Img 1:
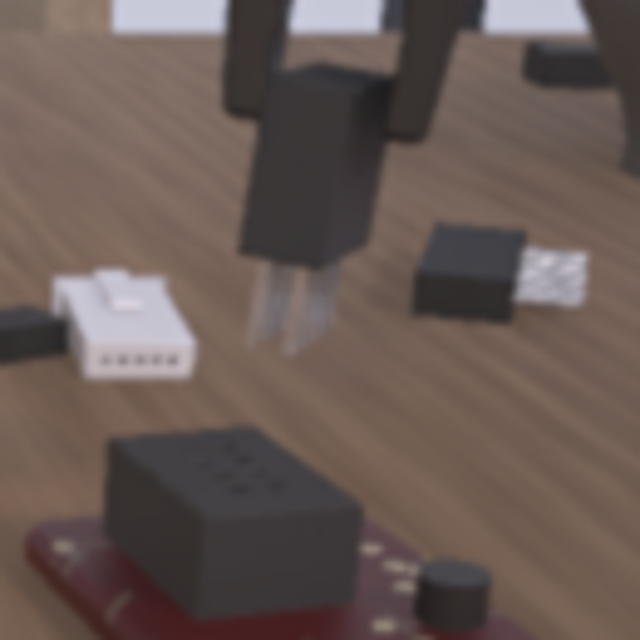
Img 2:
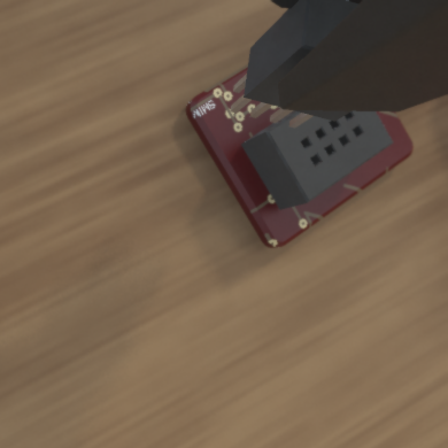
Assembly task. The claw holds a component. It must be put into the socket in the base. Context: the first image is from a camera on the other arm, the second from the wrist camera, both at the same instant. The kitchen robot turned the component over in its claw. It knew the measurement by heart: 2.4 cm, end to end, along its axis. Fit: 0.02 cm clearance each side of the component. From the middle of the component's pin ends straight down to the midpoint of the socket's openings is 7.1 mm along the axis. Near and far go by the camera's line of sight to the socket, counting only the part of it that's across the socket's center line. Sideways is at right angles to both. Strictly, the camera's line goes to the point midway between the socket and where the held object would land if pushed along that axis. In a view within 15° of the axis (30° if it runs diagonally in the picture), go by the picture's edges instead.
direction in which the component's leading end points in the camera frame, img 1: [-0.12, 0.91, 0.40]
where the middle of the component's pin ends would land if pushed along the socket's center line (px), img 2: (243, 119)
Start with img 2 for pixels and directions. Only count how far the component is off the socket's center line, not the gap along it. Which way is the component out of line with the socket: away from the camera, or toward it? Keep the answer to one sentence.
It is out of line toward the camera.
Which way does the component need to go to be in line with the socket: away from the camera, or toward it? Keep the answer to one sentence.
It needs to go away from the camera.
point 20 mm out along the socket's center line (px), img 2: (417, 102)
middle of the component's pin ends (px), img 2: (264, 107)
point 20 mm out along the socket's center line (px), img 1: (249, 240)
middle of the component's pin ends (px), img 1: (288, 339)
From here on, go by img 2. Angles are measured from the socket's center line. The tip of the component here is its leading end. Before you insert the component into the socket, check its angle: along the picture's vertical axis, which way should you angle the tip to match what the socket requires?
Up
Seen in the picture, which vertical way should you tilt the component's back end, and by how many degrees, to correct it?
Down, 5°
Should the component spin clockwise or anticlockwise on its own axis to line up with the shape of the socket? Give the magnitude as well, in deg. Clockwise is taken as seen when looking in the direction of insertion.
anticlockwise, 44°
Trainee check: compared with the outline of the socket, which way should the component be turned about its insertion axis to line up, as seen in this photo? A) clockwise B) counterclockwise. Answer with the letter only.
B
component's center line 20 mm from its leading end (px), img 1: (326, 122)
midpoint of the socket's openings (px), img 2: (332, 136)
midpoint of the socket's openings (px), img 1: (231, 467)
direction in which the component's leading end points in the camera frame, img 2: [-0.19, 0.12, 0.98]
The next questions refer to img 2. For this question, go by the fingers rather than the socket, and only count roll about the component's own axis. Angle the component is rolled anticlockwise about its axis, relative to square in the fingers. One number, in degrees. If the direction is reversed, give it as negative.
-13
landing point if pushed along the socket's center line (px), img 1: (281, 411)
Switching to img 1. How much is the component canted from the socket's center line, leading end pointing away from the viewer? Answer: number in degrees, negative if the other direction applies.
-1
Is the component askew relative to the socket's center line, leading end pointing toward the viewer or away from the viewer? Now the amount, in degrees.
toward, 1°
